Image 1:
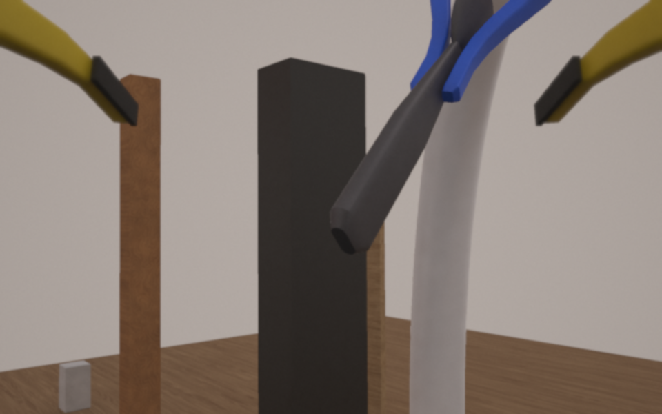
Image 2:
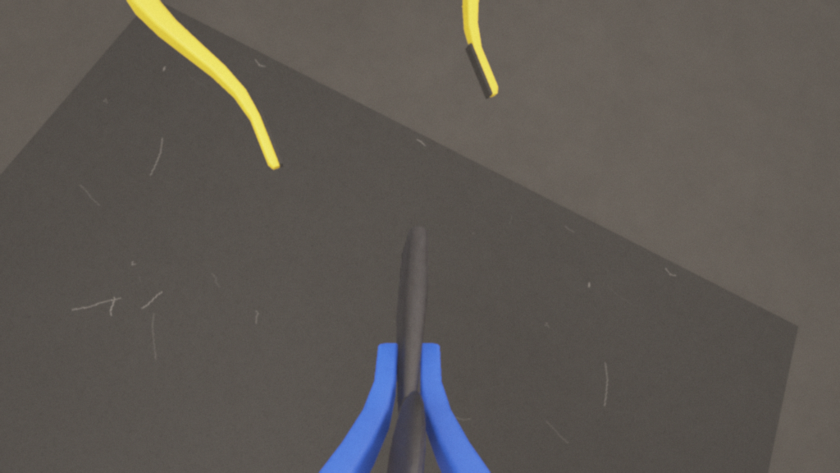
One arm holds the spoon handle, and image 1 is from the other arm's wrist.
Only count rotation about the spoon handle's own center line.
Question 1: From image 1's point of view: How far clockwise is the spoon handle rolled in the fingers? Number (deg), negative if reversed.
-15
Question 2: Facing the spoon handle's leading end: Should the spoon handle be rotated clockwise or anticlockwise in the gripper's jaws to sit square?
Clockwise
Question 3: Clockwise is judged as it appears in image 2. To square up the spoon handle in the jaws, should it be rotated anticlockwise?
Yes
